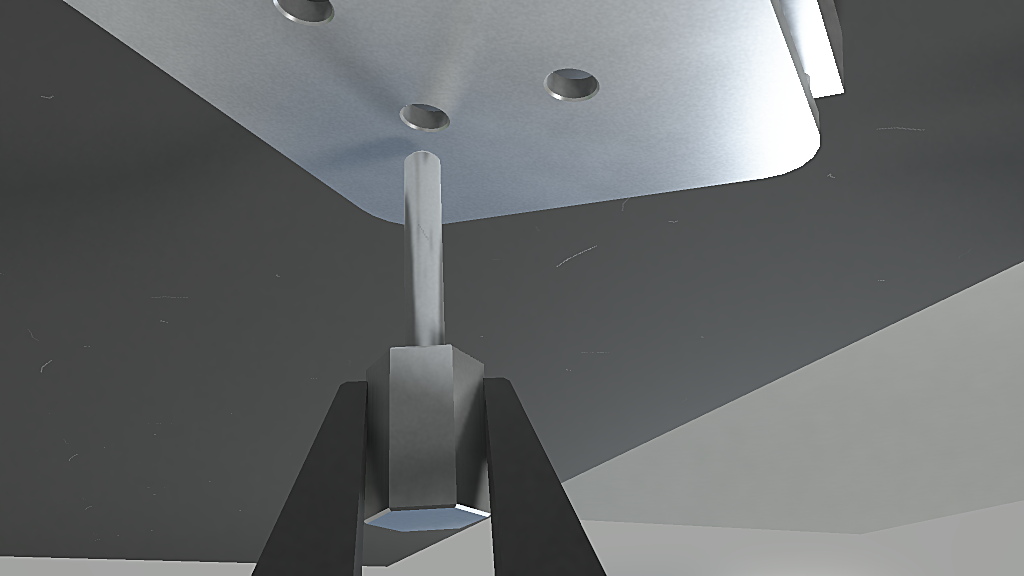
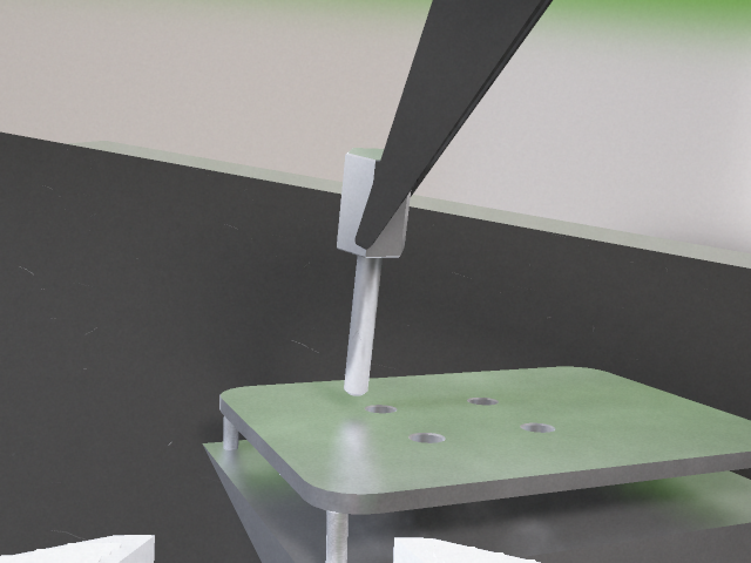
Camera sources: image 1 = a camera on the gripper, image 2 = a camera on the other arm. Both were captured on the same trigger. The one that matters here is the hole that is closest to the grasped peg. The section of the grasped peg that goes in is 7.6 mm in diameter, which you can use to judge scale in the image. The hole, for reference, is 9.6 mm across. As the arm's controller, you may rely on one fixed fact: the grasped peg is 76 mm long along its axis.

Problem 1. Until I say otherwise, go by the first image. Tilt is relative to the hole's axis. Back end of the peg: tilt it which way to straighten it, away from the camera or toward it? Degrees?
Away from the camera, 7°
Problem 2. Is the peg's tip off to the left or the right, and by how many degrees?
The left, 9°
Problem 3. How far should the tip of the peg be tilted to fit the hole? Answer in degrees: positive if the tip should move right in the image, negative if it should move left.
+9°
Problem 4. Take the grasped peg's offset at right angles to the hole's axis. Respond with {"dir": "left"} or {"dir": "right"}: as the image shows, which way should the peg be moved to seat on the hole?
{"dir": "left"}
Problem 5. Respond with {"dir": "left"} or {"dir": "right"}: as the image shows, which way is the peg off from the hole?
{"dir": "right"}
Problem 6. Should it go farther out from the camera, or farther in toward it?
Farther in toward the camera, 8 mm.
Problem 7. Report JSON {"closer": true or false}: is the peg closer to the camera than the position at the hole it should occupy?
{"closer": false}
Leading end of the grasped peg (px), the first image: (422, 157)
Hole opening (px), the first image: (424, 118)
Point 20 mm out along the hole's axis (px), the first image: (409, 204)
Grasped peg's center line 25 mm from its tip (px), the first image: (423, 260)
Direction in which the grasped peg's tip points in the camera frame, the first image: [-0.06, -0.89, 0.45]
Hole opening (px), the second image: (380, 408)
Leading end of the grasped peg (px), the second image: (355, 392)
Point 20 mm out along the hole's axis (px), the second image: (382, 346)
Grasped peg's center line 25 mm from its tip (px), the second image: (363, 318)
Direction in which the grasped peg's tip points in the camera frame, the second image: [-0.10, 0.95, 0.30]
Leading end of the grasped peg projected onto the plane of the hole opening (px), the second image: (355, 407)
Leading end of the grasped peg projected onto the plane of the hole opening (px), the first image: (425, 139)
